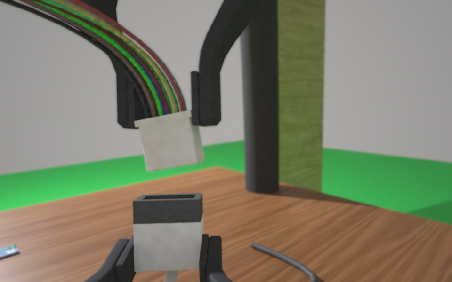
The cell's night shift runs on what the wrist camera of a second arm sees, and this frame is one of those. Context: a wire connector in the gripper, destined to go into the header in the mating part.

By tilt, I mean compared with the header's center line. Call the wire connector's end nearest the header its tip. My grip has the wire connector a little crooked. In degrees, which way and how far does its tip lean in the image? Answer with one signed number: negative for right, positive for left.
-9°
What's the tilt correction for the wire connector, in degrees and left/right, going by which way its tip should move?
9° left
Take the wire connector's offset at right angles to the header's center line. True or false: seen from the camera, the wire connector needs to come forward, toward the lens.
False
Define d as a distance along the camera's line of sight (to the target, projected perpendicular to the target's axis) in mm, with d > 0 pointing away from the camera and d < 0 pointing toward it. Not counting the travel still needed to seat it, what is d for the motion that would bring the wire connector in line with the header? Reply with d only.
9.5
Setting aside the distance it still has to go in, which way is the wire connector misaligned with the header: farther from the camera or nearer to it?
Nearer
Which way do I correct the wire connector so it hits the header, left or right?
left
